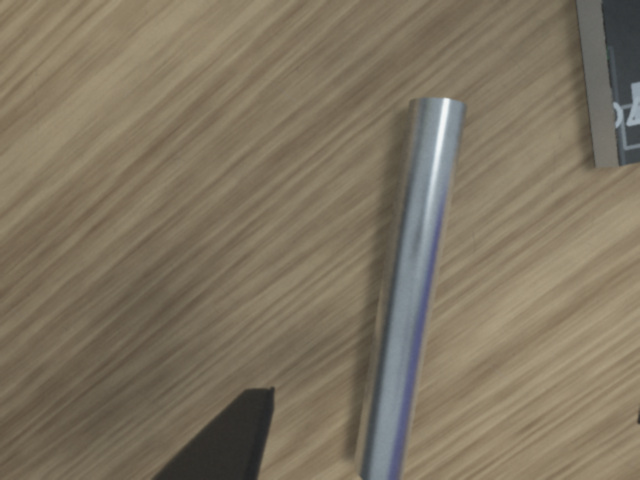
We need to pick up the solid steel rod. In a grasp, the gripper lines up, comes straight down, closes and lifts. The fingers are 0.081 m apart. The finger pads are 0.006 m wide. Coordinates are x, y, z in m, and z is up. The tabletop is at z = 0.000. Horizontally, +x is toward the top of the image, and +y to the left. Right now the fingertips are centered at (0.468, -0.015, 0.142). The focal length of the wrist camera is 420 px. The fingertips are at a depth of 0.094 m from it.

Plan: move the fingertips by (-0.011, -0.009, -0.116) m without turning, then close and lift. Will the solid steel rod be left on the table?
Yes
